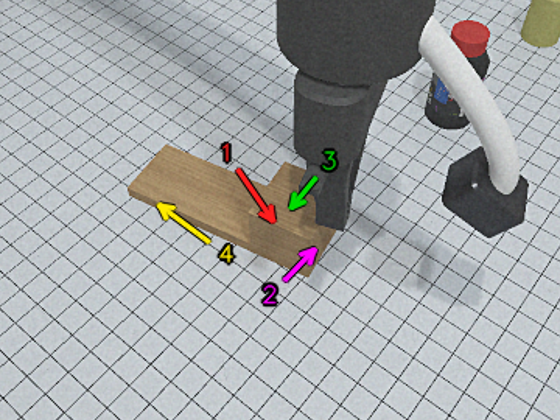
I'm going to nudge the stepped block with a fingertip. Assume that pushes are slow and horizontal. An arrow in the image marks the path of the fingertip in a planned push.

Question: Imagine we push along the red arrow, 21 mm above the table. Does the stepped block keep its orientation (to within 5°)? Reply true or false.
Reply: true

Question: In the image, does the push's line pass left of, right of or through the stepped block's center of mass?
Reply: Through it

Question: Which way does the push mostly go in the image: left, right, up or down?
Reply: down
